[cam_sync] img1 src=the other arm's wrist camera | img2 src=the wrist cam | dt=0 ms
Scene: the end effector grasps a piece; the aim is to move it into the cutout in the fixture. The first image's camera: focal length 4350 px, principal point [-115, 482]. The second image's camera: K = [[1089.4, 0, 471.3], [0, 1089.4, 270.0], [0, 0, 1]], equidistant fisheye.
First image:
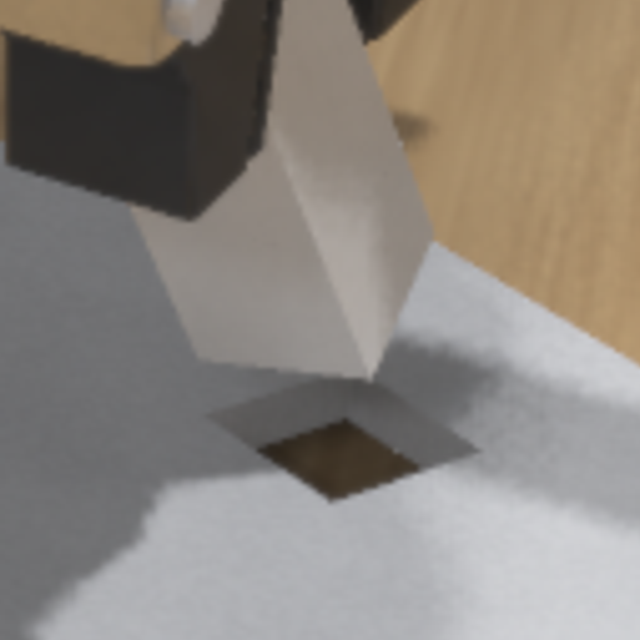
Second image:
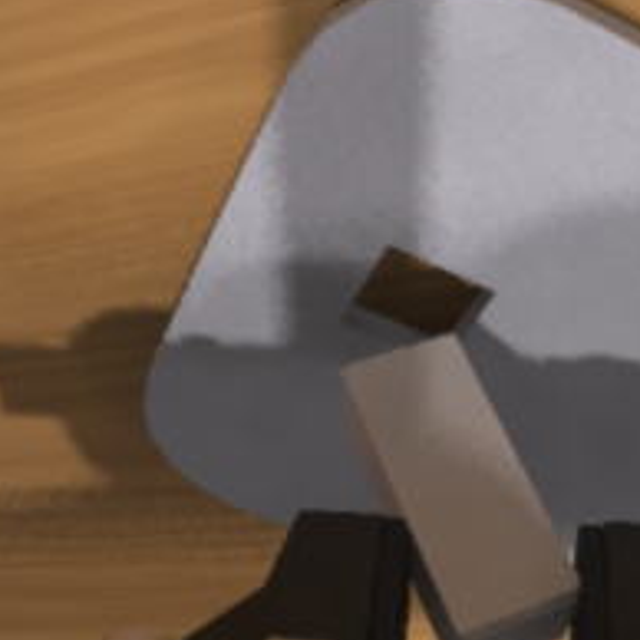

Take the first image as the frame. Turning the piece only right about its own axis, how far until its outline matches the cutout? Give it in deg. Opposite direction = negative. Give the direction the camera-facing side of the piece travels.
-27.3

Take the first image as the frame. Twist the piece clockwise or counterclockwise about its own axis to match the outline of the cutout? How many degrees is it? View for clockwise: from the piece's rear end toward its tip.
clockwise, 27.3°

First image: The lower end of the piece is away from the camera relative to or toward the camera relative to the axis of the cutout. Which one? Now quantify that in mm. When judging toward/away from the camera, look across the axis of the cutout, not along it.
away, 3 mm

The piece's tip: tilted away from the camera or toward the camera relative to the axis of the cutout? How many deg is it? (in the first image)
away, 22.3°

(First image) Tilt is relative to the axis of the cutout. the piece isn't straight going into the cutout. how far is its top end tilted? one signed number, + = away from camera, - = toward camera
-22.3°

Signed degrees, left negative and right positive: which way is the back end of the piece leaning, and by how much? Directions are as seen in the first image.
-19.5°

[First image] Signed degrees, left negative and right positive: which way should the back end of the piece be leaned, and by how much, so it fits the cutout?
+19.5°
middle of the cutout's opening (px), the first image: [342, 432]
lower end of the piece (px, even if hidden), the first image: [320, 304]
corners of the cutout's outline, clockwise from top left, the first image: [203, 414], [353, 366], [483, 451], [331, 503]
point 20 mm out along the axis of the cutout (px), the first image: [375, 172]
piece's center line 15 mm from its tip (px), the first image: [260, 159]
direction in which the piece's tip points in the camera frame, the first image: [0.34, 0.61, 0.72]
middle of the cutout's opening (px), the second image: [416, 308]
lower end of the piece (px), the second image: [396, 378]
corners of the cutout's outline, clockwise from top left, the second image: [388, 244], [496, 292], [442, 366], [339, 322]
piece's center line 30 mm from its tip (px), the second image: [505, 612]
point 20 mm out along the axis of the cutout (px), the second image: [398, 437]
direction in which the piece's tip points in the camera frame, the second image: [-0.39, -0.73, 0.56]
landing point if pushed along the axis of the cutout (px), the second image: [403, 328]
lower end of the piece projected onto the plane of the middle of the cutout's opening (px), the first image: [307, 410]
